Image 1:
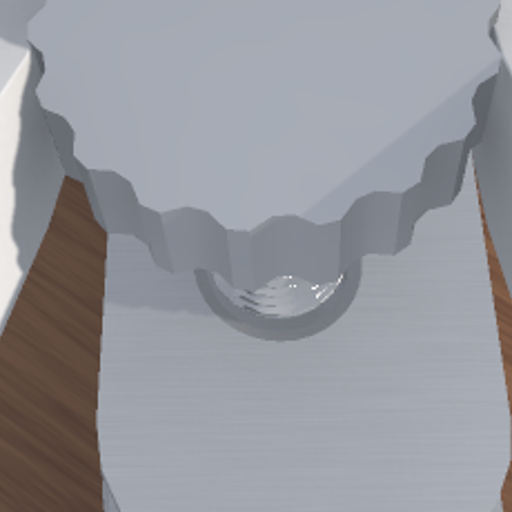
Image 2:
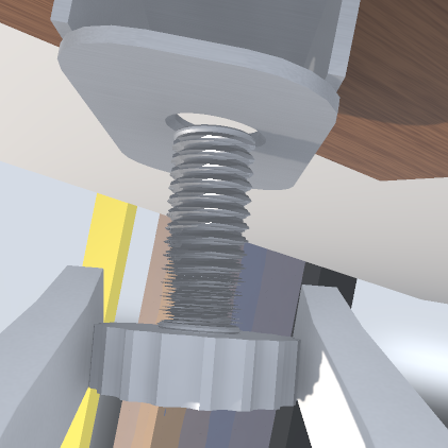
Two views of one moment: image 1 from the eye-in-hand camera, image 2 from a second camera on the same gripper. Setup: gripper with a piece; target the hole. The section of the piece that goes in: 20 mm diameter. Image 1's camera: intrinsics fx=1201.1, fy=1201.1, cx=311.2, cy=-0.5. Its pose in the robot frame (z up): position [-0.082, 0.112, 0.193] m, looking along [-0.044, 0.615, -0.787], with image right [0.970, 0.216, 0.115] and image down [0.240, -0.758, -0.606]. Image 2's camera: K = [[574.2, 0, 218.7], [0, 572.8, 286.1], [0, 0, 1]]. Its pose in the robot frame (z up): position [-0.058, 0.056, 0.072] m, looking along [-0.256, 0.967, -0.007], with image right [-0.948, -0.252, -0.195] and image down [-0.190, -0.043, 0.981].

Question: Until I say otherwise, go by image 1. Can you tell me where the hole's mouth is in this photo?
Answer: x=278, y=259

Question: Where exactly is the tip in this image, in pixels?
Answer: x=278, y=255

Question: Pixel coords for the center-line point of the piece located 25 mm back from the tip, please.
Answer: x=274, y=173

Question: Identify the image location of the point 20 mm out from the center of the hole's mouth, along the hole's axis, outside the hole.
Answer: x=292, y=192

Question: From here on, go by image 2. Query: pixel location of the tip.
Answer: x=214, y=136

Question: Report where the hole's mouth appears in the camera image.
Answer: x=215, y=131

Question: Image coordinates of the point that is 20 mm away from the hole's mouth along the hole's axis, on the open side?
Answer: x=199, y=214

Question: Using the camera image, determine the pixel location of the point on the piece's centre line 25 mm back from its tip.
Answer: x=206, y=242

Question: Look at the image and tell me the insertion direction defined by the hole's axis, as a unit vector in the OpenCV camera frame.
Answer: [0.19, -0.98, 0.01]

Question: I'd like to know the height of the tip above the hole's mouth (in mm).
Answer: 1

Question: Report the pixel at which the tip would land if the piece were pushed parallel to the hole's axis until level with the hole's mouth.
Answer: x=215, y=131

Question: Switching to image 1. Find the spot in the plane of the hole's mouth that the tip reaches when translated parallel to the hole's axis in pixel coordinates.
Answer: x=278, y=259

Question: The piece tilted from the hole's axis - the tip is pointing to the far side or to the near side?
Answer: Far side

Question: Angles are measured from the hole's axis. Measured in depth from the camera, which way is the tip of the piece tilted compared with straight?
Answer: Away from the camera

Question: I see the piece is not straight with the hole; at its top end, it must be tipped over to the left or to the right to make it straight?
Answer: It must be tipped to the right.

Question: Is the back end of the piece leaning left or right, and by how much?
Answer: Left, 6°
